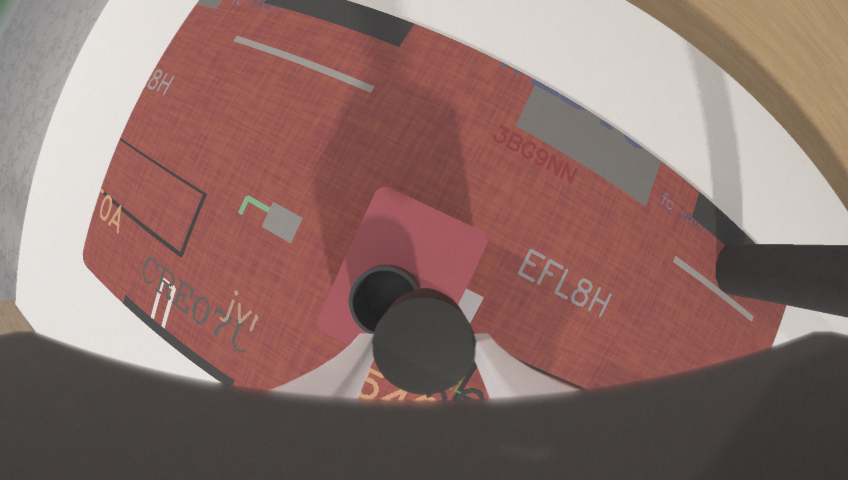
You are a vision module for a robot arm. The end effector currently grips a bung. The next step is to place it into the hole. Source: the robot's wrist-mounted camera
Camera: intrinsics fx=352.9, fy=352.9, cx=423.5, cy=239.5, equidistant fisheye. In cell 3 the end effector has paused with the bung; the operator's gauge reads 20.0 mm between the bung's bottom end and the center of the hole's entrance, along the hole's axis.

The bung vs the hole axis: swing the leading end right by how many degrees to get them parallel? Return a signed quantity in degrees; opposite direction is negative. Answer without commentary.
-1

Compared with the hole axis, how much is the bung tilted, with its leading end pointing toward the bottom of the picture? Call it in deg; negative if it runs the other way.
-2

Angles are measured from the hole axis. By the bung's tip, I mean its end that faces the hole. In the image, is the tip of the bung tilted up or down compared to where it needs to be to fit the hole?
up

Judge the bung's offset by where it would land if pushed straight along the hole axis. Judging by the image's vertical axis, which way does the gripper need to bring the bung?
Up

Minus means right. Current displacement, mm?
-19.5 mm
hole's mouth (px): (384, 303)
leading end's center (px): (425, 316)
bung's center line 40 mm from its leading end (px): (423, 347)
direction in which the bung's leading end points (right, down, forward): [0.02, -0.03, 1.00]
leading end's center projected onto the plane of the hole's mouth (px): (425, 307)
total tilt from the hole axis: 2°
